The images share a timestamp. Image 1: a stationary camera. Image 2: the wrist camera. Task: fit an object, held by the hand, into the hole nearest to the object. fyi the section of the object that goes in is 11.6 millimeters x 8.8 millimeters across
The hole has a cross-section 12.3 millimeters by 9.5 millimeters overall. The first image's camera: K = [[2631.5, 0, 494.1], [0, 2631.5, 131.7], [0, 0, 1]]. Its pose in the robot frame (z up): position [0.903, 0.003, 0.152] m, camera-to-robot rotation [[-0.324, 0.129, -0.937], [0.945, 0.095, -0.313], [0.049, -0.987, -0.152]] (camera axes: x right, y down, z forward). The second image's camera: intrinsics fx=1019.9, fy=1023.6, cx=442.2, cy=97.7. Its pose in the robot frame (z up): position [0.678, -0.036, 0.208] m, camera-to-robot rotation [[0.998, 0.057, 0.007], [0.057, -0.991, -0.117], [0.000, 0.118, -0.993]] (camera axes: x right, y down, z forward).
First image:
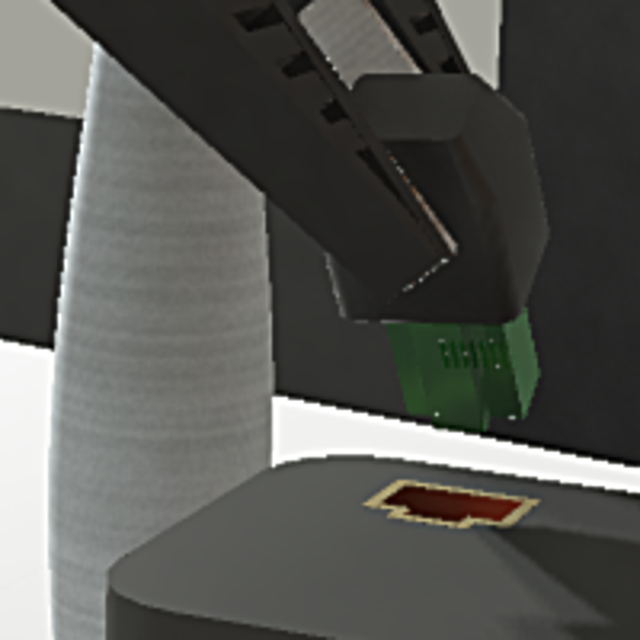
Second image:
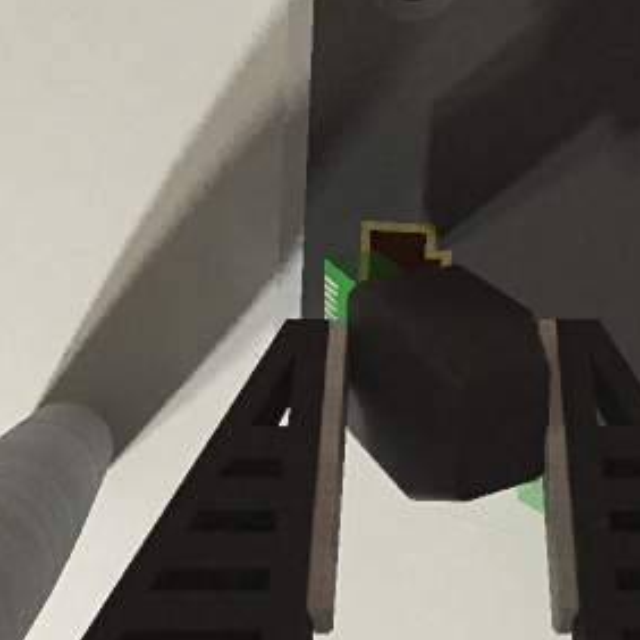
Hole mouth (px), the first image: [452, 503]
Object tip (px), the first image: [474, 394]
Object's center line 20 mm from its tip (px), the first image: [437, 234]
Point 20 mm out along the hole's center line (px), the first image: [462, 298]
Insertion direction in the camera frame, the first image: [-0.05, 0.99, 0.15]
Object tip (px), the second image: [349, 298]
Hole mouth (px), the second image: [396, 277]
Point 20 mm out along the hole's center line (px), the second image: [387, 330]
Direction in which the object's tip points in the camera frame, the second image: [-0.49, -0.18, 0.85]
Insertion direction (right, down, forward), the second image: [0.00, -0.12, 0.99]
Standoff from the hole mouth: 9.4 mm
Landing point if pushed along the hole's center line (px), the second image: [355, 275]
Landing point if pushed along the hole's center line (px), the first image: [469, 488]

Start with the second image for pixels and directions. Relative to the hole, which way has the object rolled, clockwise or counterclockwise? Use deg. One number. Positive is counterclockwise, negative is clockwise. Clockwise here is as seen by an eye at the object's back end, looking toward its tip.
+3

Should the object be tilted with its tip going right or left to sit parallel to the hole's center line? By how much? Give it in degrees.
Right, 30°

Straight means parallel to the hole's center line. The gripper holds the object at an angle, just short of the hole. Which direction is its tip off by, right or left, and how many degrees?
Left, 30 degrees

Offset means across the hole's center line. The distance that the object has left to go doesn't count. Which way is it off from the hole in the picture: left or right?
Left
